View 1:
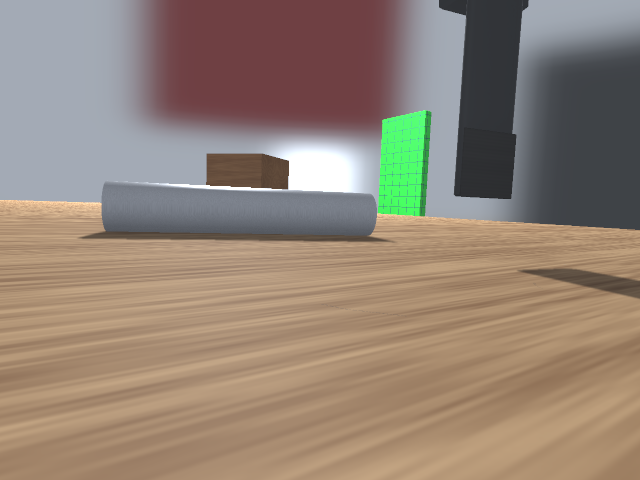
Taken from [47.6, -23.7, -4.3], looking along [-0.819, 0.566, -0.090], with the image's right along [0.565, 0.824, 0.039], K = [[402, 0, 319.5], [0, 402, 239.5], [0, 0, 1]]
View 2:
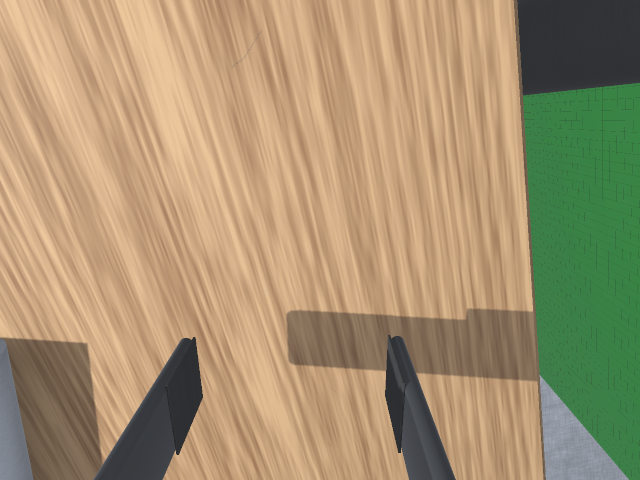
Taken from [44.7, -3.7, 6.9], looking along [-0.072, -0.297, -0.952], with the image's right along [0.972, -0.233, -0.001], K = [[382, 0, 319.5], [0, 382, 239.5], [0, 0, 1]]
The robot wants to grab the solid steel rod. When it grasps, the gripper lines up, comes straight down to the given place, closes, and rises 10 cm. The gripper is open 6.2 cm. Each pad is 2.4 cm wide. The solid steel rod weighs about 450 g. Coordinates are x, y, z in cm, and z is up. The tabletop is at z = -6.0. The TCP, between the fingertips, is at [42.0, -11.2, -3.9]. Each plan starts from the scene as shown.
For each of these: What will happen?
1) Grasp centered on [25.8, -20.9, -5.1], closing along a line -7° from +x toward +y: It swings in the fingers, since they grip too far from its center of mass.
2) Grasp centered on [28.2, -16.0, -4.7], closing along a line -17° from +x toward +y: It's held firmly, and lifts cleanly.
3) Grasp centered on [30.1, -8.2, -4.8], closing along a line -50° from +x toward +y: It slips out as the fingers close.
